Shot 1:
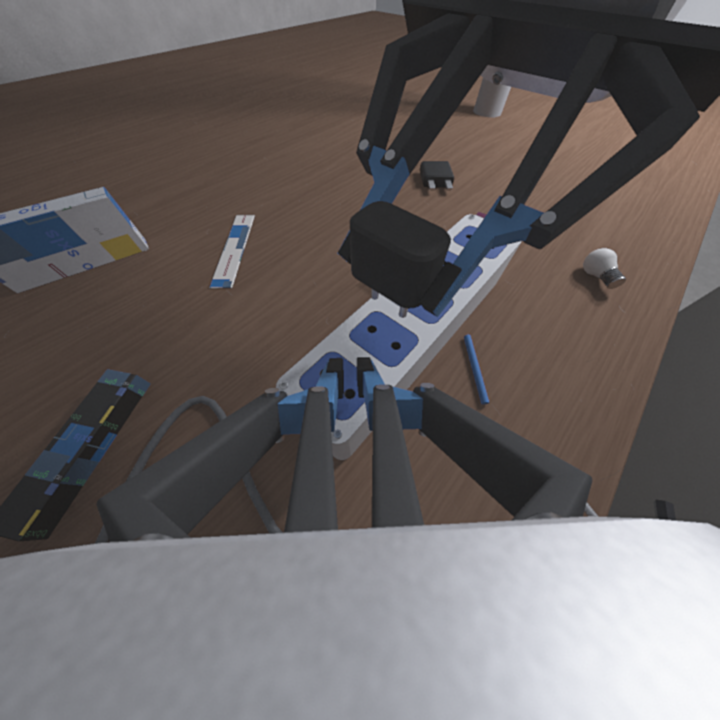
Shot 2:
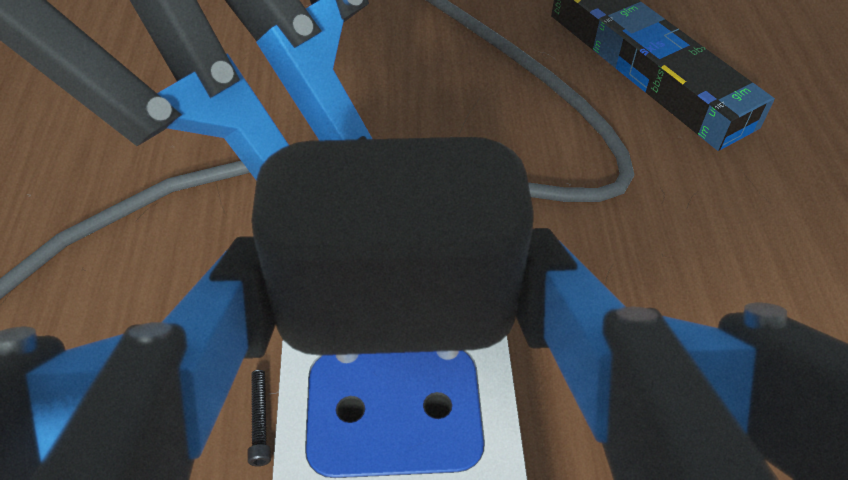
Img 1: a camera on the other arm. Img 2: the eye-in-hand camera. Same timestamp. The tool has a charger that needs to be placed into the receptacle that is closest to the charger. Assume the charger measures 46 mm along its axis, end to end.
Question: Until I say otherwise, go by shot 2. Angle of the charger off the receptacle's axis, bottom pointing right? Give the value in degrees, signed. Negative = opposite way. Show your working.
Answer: Bottom at [397, 352]
30 mm back along its center line: [394, 255]
If it were straight, that would be at [394, 257]
The difference has a component of 0.0 px left
At about 6.28 px/mm, that's 0.0 / 6.28 = 0.0 mm
Its tail end leans asin(0.0 / 30) = 0° that way
=> 0

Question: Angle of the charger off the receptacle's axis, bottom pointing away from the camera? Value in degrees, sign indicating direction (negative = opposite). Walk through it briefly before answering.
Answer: If it were straight, the charger would be seen about 30° from end-on
It's seen about 31° from end-on
Its tail end leans 31 - 30 = 1° away from the camera, so its bottom points toward the camera
=> -1

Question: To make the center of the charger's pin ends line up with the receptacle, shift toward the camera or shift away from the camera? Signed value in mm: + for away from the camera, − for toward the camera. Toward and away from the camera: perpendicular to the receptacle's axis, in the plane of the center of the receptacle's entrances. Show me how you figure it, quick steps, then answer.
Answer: Shot 2: bottom at [397, 352], receptacle at [394, 407]
Shot 1: bottom at [388, 306], receptacle at [383, 337]
Let g be the gap along the axis, d the offset away from shot 2's camera, and s the offset to the right in shot 2
s ≈ 1.0 mm
In shot 2 it looks 10.1 mm out along the axis: 0.44 g + 0.9 d - 0.01 s = 10.1
In shot 1 it looks 16.9 mm out along the axis: 0.58 g - 0.69 d + 0.42 s = 16.9
Solving: g = 26.4 mm, d = -1.7 mm
=> 1.7

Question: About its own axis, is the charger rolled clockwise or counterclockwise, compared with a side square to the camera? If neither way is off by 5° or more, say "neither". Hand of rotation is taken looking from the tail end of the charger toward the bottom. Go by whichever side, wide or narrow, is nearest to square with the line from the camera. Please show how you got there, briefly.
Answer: Across its bottom, its midline runs from [336, 354] to [458, 350]
Square to the camera, that would run from [336, 354] to [458, 350]
So it's rolled about 0°
=> neither
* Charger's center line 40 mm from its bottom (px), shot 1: [397, 239]
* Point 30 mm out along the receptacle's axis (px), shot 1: [388, 303]
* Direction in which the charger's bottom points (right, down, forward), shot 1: [0.00, 0.50, 0.87]
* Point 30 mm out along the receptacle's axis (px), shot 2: [391, 335]
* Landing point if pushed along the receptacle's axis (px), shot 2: [399, 414]
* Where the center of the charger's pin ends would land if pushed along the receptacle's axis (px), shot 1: [384, 334]
